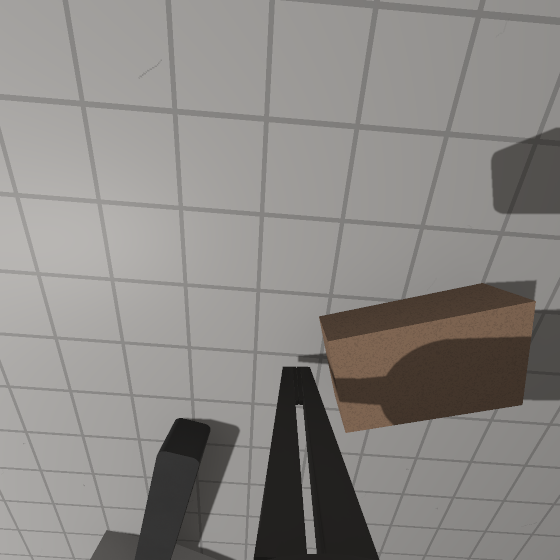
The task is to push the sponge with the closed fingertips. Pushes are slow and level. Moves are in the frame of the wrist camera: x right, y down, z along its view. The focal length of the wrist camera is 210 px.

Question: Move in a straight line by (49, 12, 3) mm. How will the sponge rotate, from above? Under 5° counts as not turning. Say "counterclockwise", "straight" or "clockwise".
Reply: counterclockwise
